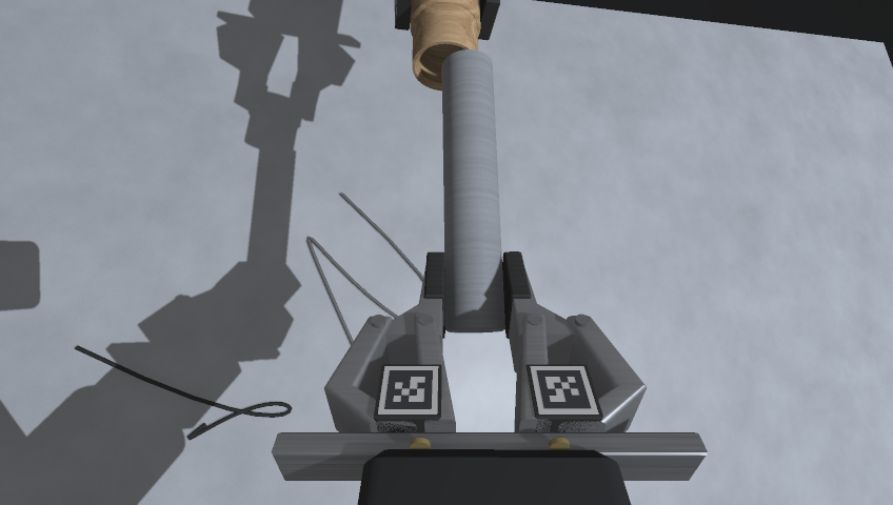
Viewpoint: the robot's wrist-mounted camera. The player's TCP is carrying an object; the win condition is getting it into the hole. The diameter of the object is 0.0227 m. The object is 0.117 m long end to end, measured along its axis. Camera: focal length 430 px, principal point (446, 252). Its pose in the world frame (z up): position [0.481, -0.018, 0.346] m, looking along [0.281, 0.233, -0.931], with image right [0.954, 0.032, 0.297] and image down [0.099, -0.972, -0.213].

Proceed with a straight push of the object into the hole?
No. Tilt the object's back end 5 degrees to the near side, pivoting on its leading end. Move the object 9.8 mm left and 1.5 mm to the far side. Then guide it straight in.
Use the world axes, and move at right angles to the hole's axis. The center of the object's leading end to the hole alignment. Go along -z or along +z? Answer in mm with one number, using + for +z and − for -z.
-4.6
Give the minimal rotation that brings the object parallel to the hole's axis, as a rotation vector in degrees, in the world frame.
[-5, 0, -2]
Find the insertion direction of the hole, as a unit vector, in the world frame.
[0.00, 0.99, -0.11]
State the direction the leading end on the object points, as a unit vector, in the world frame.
[-0.04, 1.00, -0.03]
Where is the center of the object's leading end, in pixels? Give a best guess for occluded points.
(467, 67)
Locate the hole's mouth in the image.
(445, 68)
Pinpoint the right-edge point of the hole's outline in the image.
(472, 67)
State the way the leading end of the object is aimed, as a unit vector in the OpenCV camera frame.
[-0.02, -0.97, 0.25]
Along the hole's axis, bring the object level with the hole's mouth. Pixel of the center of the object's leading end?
(467, 65)
